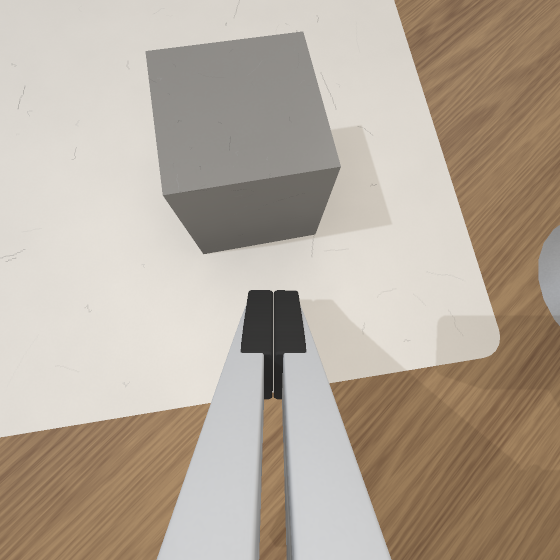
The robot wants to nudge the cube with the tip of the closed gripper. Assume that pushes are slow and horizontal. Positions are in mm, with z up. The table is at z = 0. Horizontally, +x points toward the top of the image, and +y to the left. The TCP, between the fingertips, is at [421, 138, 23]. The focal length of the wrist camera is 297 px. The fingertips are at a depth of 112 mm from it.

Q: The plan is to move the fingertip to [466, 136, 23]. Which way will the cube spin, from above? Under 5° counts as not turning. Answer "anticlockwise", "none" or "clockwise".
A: anticlockwise

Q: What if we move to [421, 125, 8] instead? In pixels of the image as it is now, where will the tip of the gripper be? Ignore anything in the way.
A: [303, 314]
